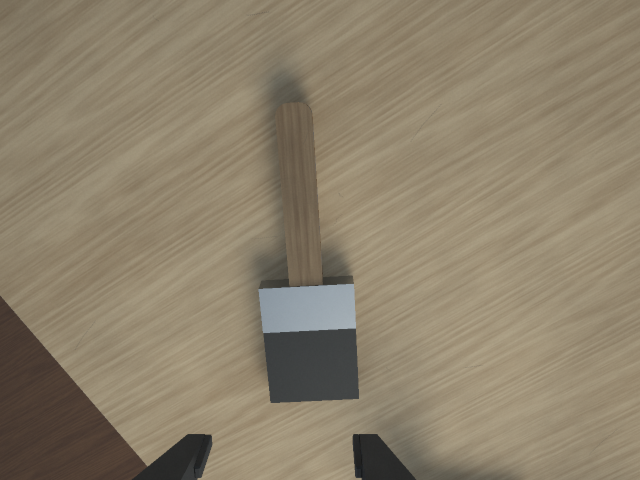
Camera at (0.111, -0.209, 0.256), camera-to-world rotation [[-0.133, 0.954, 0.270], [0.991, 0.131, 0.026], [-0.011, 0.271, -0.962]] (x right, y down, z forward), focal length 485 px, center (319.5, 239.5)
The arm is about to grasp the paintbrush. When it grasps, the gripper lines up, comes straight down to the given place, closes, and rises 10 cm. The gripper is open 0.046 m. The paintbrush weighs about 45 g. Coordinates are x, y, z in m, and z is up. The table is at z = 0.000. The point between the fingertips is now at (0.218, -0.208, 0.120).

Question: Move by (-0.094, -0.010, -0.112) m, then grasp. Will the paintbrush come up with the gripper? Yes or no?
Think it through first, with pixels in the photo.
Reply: Open fingertips: (255, 127) and (348, 126)
Their height above the table: 0.009 m
Way in: clear.
The fingers overlap it by 0.003 m from their tips.
Width at the pads: 0.017 m
Once gripped, the pads press on it head-on.
Weight: about 45 g
Center of mass: (307, 291), 0.088 m horizontally from the middle of where it's gripped
The pads can hold that.
Answer: Yes

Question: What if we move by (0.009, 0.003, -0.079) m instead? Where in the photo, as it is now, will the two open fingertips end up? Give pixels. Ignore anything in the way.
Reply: (252, 348) and (346, 348)

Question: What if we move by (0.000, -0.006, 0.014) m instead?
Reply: (180, 468) and (334, 468)

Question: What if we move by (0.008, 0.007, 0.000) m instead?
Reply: (231, 460) and (370, 460)

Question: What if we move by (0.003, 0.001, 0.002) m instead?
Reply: (214, 451) and (356, 451)

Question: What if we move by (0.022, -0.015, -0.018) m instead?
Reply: (178, 451) and (300, 451)

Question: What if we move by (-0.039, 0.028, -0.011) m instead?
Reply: (312, 326) and (452, 325)
